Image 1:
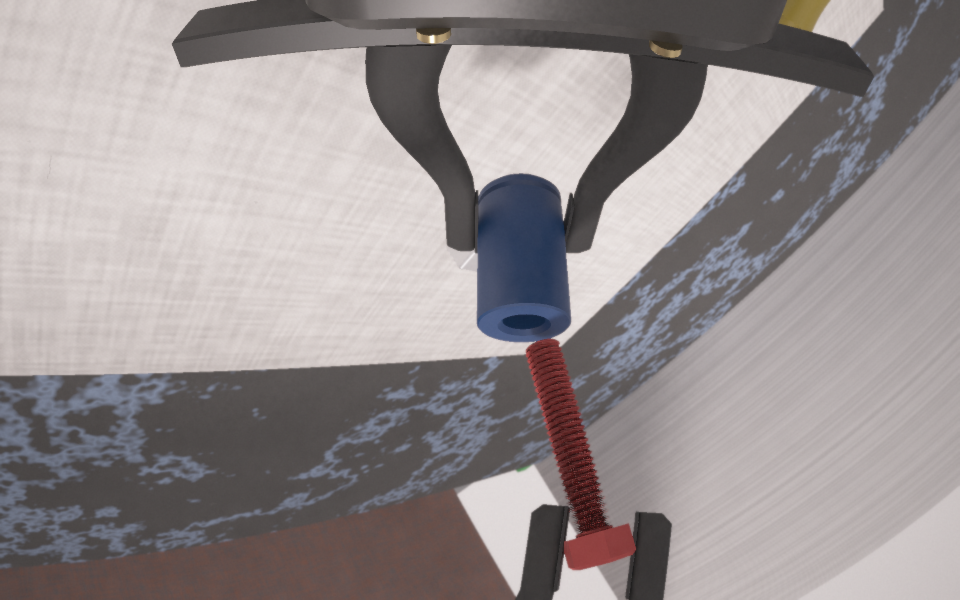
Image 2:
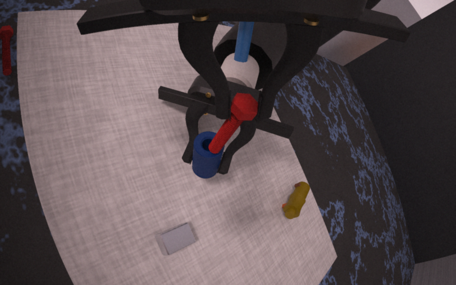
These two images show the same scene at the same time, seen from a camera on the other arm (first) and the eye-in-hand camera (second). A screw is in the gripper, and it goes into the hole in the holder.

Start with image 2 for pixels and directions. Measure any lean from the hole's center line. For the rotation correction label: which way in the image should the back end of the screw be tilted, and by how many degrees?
Left, 13.1°

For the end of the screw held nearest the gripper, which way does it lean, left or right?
right

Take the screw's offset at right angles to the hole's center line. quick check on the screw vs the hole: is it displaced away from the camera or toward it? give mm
toward the camera, 4 mm

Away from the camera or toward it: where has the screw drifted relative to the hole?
Toward it

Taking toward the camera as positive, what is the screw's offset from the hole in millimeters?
4 mm

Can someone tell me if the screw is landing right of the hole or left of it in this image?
It's landing right of it.
